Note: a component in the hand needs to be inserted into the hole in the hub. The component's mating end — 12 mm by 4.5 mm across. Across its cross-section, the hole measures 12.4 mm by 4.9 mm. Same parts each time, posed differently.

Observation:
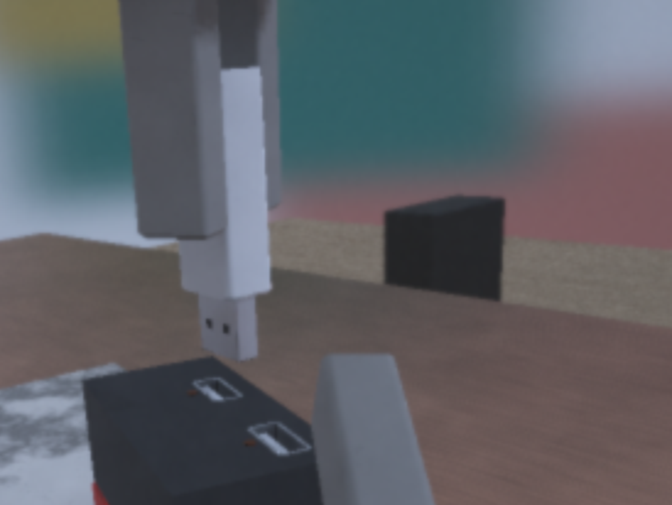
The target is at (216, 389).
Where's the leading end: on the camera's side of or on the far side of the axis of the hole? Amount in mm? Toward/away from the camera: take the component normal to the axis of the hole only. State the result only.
camera's side, 9.3 mm
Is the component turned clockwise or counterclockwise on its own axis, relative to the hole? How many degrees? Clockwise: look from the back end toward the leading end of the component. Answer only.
counterclockwise, 13°
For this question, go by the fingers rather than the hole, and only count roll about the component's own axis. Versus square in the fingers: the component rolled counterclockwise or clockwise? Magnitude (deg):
clockwise, 29°

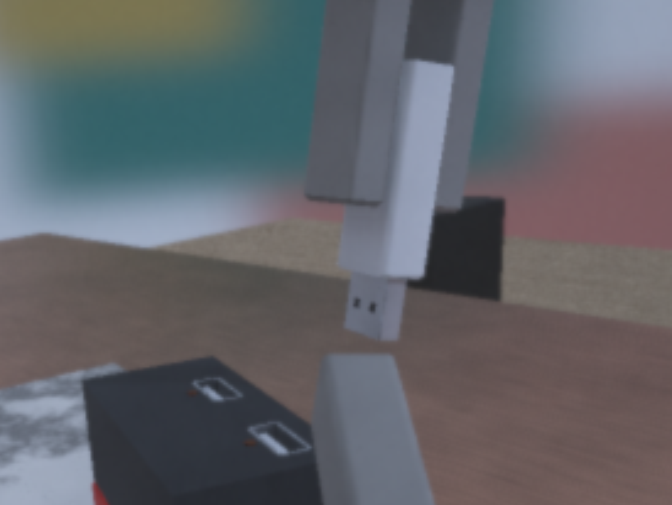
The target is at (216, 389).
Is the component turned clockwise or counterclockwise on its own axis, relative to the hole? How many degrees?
counterclockwise, 3°
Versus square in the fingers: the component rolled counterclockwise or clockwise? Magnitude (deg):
clockwise, 8°

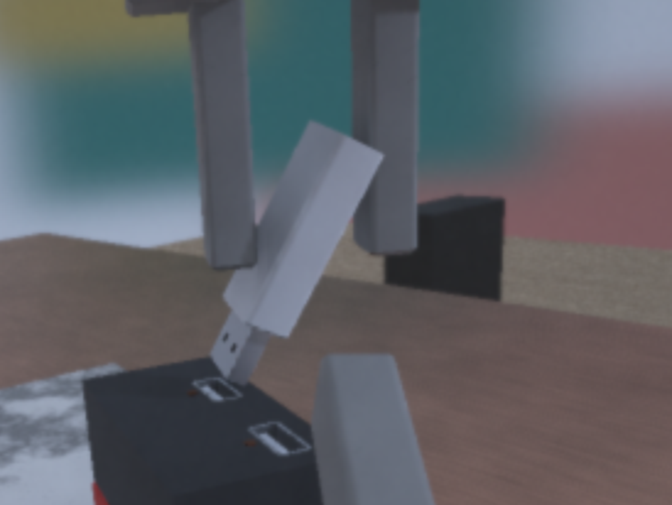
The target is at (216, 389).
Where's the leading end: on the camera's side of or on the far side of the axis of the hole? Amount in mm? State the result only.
camera's side, 0.3 mm
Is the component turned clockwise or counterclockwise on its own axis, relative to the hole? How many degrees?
clockwise, 4°
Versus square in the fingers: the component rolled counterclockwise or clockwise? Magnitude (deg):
counterclockwise, 11°

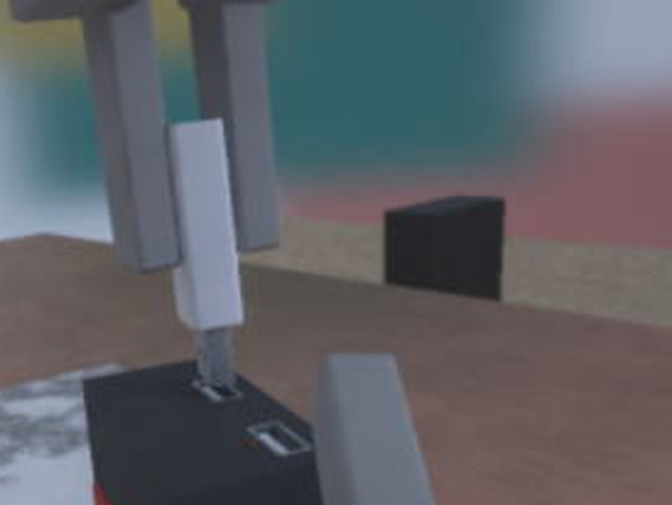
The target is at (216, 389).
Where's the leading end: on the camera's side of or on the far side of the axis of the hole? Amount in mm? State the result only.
0.0 mm
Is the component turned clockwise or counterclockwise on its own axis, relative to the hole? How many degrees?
clockwise, 7°
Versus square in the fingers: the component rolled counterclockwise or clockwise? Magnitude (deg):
clockwise, 13°

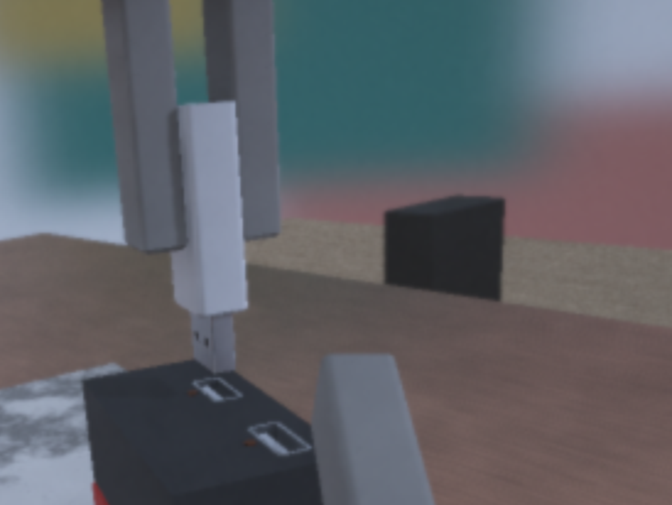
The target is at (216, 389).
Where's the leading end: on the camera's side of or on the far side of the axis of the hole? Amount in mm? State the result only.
camera's side, 0.1 mm
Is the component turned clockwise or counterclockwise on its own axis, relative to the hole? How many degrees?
0°
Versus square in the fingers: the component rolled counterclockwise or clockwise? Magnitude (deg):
0°

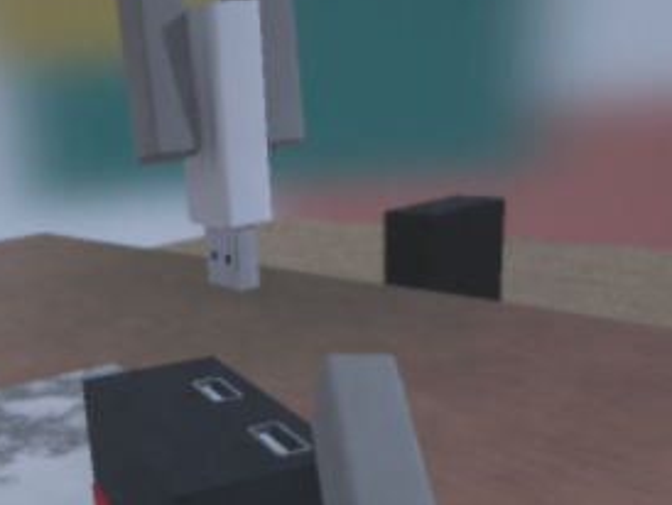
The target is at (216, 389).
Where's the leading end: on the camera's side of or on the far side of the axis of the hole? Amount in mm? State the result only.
0.0 mm
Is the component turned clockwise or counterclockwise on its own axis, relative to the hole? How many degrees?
counterclockwise, 8°
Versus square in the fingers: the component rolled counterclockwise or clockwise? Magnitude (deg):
counterclockwise, 8°

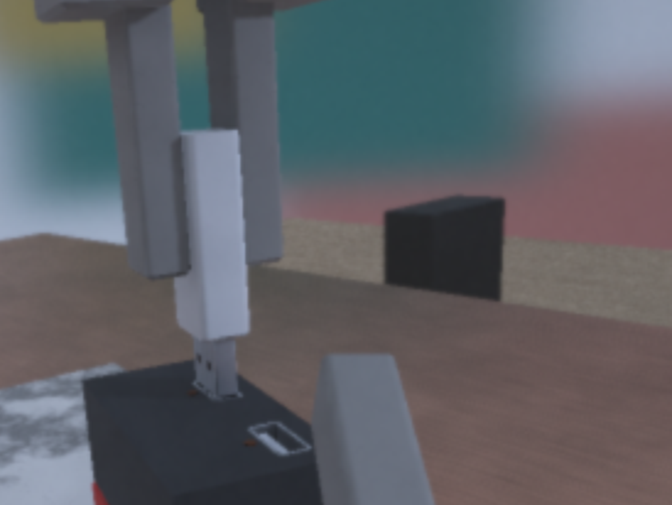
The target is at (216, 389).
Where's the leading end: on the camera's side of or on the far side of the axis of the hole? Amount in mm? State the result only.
0.0 mm
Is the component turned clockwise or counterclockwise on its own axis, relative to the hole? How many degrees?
0°
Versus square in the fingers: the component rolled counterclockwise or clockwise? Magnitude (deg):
0°

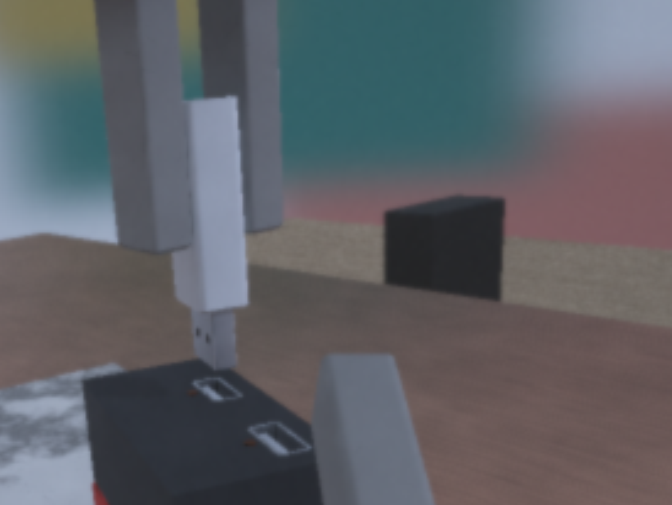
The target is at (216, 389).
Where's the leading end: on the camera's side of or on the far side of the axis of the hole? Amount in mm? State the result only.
camera's side, 0.1 mm
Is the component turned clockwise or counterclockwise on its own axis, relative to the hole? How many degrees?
0°
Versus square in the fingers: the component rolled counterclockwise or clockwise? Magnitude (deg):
clockwise, 17°
